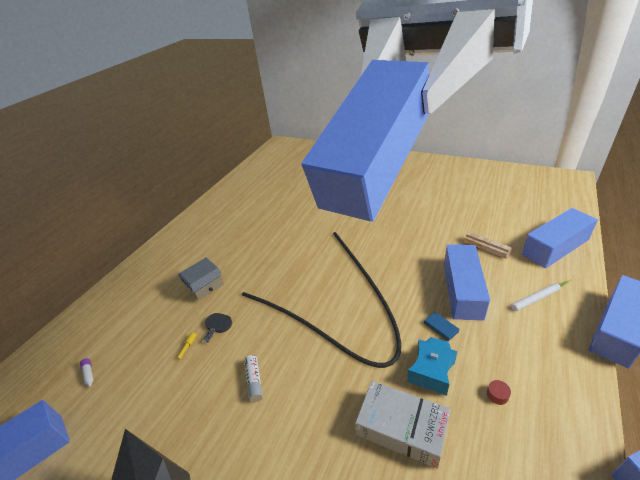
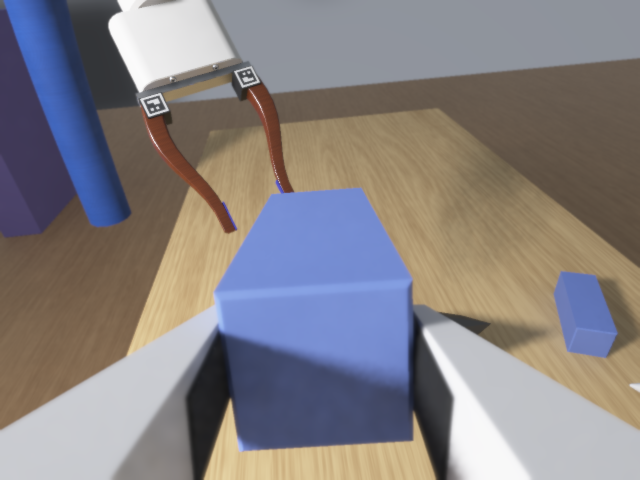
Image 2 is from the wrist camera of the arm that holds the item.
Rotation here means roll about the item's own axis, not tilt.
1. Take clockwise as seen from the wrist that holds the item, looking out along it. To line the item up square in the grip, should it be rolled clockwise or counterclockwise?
Clockwise
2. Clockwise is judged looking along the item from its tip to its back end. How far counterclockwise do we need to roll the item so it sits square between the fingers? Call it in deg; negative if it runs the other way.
4
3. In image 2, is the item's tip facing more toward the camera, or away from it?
Away
